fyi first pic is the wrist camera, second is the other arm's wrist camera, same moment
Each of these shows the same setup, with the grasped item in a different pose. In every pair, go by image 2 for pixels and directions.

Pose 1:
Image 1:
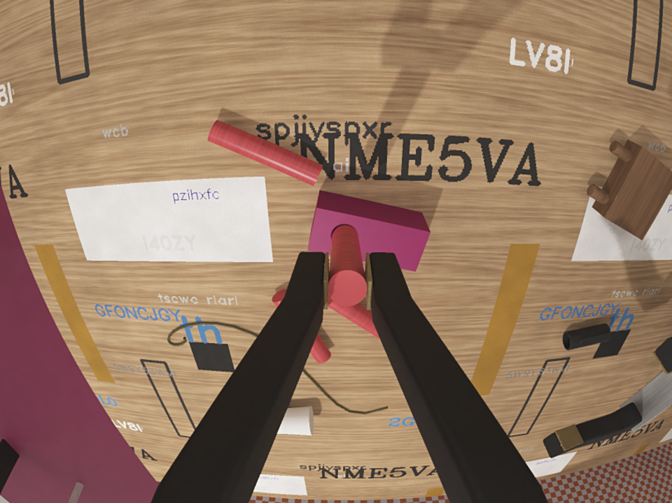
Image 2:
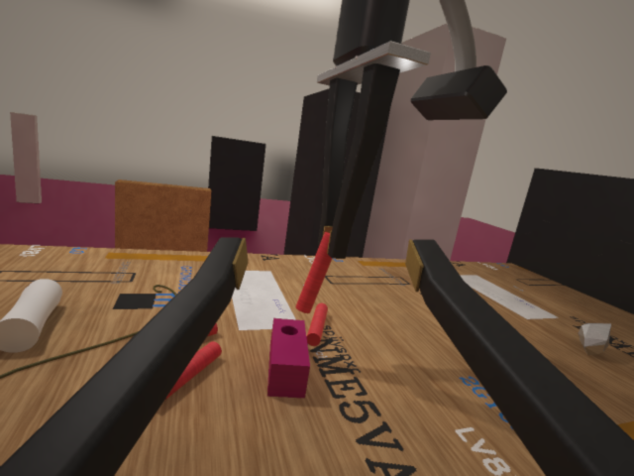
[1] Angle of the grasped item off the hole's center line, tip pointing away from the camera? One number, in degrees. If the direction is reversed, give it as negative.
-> -4.1

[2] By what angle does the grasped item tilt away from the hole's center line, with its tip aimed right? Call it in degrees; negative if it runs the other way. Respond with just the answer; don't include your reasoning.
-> -12.7

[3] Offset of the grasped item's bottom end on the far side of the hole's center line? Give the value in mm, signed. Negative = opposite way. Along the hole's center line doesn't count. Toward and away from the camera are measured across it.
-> 2.3

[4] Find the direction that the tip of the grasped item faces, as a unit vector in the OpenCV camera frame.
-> [-0.36, 0.92, 0.17]

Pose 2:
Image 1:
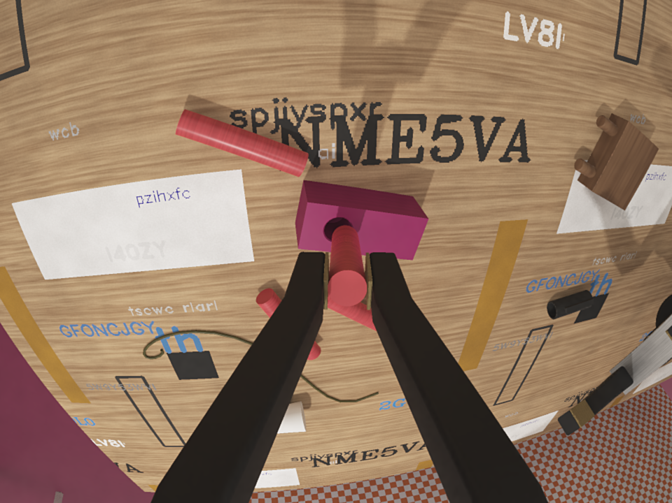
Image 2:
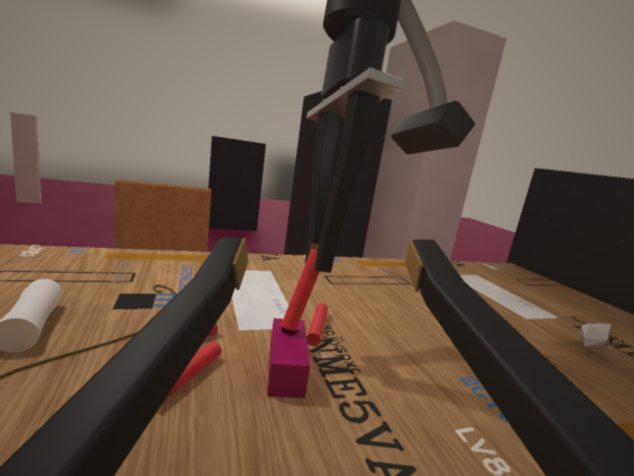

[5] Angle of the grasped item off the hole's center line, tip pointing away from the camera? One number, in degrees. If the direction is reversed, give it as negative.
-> -14.4

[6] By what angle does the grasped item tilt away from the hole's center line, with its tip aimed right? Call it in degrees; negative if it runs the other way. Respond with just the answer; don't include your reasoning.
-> -14.3

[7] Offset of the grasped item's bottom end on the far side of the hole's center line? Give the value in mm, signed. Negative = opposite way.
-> -3.1

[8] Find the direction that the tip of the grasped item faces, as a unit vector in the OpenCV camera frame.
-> [-0.38, 0.93, -0.01]

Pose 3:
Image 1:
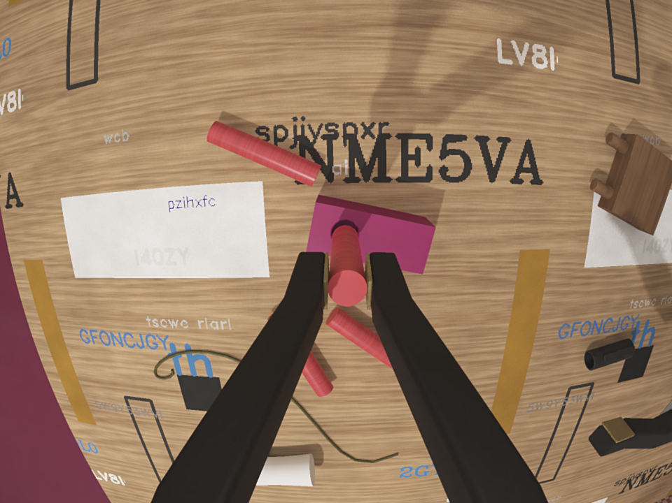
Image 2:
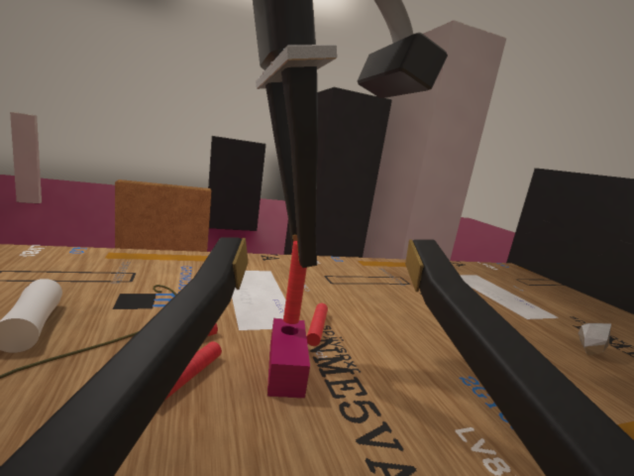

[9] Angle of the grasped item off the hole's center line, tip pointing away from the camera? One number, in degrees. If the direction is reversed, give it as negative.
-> 0.0

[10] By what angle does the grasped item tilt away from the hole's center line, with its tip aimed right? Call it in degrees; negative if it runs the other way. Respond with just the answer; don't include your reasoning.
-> 0.0

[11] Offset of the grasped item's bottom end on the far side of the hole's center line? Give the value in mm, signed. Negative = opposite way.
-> 0.0

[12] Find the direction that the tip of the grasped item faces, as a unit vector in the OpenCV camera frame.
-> [-0.14, 0.96, 0.25]
